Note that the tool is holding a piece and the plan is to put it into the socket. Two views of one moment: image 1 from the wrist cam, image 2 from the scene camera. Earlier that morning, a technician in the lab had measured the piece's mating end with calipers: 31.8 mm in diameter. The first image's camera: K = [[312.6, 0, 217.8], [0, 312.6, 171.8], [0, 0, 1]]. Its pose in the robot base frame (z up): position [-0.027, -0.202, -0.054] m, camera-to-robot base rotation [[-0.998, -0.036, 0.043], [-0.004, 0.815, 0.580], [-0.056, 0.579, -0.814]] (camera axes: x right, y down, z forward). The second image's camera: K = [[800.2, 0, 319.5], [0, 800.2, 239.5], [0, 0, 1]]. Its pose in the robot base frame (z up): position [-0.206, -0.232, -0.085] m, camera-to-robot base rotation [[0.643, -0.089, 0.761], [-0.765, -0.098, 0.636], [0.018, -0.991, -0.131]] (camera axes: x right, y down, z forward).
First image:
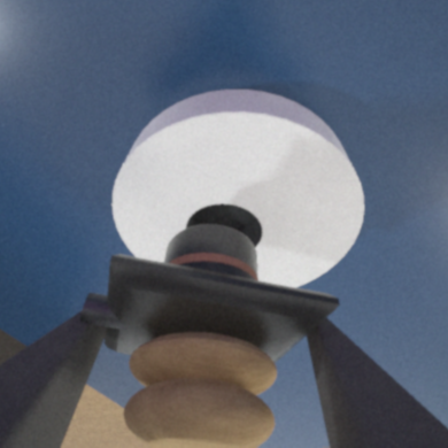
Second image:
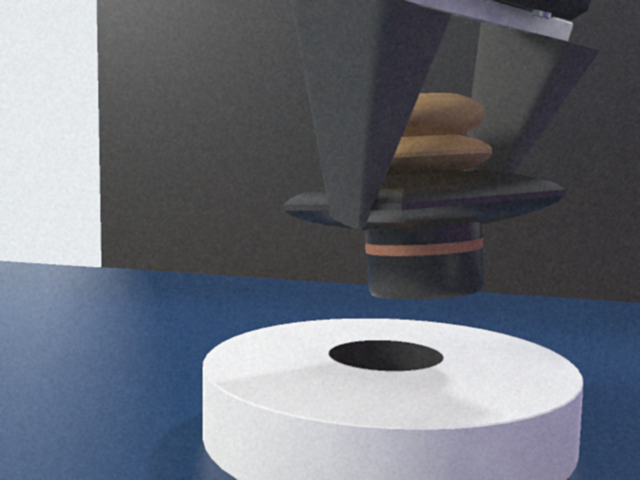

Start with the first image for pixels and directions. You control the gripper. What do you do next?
Tilt the piece's tail end 5.4° toward the viewer, pivoting on its tip. Shift the piece 4.1 mm to the right and 10.2 mm away from the viewer. Then slide it straight in.
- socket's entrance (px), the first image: [223, 232]
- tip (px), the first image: [211, 251]
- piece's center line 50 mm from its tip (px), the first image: [198, 432]
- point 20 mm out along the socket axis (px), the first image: [221, 272]
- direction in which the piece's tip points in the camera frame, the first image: [0.05, -0.65, 0.76]
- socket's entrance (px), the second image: [385, 354]
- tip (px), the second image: [426, 290]
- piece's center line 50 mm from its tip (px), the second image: [417, 108]
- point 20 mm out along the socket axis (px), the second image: [387, 285]
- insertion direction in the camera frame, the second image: [-0.02, 0.99, 0.13]
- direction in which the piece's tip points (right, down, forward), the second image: [0.06, 1.00, 0.08]
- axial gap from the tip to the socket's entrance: 19.3 mm
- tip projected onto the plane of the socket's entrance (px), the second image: [423, 358]
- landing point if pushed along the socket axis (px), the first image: [215, 214]

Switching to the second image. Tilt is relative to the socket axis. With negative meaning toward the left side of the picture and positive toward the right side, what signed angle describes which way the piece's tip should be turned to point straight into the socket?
-4.7°

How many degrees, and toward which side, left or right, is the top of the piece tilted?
4.7 degrees, left
